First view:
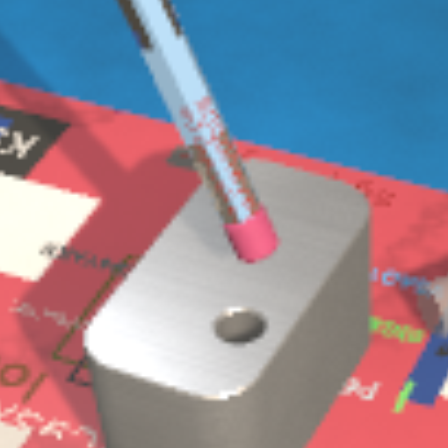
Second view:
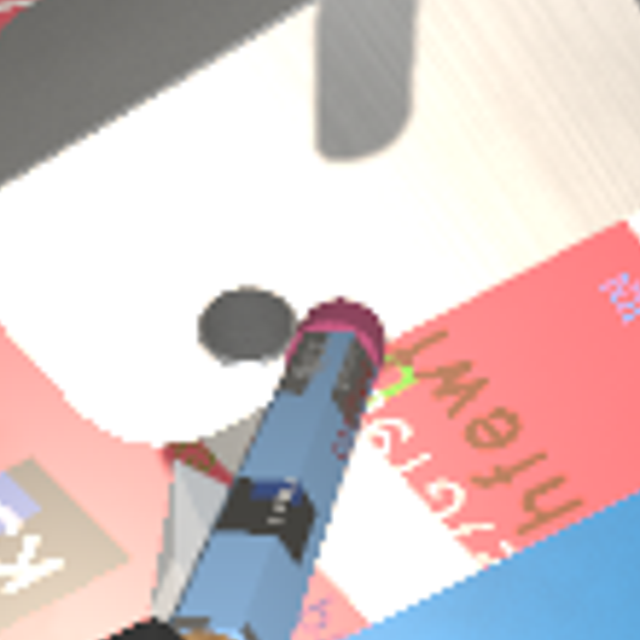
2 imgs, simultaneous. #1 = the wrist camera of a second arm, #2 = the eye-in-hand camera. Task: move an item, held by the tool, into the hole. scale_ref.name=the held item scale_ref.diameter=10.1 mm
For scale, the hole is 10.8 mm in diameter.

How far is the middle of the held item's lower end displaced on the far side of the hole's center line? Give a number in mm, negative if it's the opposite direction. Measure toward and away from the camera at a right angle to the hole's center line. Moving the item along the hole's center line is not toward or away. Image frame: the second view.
-6.1
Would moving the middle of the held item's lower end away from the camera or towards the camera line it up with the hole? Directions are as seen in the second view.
Away
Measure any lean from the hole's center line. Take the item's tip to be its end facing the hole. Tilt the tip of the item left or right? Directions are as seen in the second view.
Left
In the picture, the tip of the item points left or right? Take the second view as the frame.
right
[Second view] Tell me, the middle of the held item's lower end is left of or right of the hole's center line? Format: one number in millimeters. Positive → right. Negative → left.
10.6
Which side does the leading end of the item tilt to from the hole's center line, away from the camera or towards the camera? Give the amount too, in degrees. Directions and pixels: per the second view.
19 degrees away
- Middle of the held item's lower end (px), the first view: (259, 252)
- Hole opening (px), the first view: (240, 325)
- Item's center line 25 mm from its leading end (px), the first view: (214, 153)
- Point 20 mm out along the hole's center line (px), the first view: (233, 255)
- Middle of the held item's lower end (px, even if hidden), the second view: (343, 338)
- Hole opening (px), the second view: (247, 328)
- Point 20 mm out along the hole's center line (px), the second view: (253, 439)
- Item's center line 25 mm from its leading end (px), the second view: (311, 419)
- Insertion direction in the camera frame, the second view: [0.00, -0.60, 0.80]
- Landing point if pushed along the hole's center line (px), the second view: (336, 278)
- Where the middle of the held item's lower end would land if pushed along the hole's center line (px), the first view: (263, 291)
